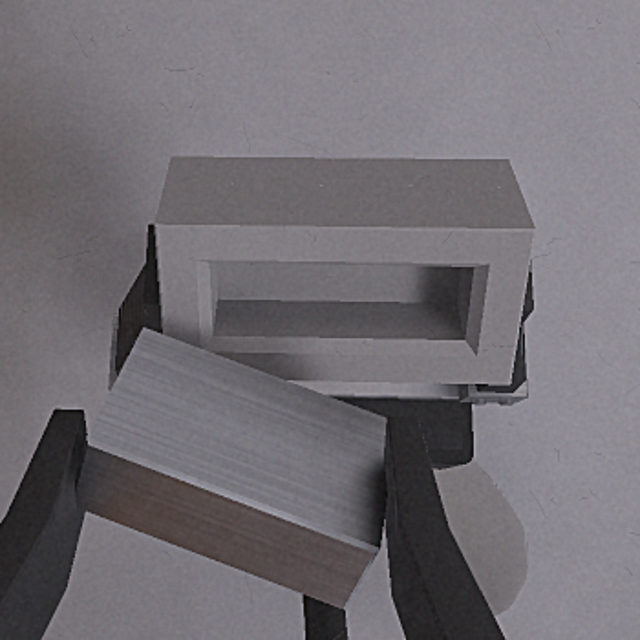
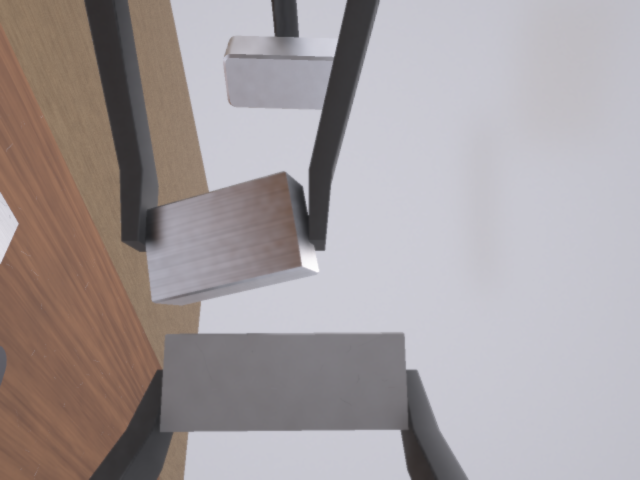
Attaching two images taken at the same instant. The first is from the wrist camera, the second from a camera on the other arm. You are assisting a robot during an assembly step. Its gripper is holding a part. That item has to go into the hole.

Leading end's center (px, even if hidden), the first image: [257, 403]
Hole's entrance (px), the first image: [340, 309]
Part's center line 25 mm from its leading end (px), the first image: [221, 519]
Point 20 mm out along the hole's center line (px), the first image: [344, 389]
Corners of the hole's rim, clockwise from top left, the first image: [208, 269], [476, 273], [466, 347], [211, 343]
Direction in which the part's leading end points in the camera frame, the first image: [0.21, -0.49, 0.84]
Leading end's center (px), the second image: [236, 288]
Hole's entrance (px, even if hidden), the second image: [288, 335]
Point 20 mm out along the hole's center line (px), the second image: [288, 266]
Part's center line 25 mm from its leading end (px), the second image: [223, 202]
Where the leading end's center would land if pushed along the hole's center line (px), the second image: [235, 334]
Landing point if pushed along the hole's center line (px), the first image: [260, 355]

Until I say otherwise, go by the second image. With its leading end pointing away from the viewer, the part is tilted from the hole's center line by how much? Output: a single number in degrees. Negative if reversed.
-1.6

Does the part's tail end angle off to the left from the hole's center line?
Yes

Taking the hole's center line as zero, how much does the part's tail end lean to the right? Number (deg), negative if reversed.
-9.8

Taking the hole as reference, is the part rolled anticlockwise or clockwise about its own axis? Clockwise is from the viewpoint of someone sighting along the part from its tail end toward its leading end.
Clockwise

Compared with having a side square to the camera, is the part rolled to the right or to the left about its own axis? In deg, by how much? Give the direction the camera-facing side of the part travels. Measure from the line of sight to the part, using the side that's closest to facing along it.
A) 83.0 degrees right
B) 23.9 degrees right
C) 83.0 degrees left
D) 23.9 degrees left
D

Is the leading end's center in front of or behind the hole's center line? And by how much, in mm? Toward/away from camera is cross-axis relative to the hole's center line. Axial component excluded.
In front, 9 mm

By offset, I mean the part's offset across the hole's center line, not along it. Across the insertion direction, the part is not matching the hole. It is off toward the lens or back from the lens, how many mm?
Toward the lens, 9 mm.

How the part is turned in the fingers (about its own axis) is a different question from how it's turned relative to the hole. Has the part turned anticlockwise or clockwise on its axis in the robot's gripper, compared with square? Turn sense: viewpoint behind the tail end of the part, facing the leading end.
Clockwise

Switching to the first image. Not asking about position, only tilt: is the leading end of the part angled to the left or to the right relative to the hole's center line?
Right

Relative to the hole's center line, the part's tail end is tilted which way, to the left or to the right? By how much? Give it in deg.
Left, 9.9 degrees
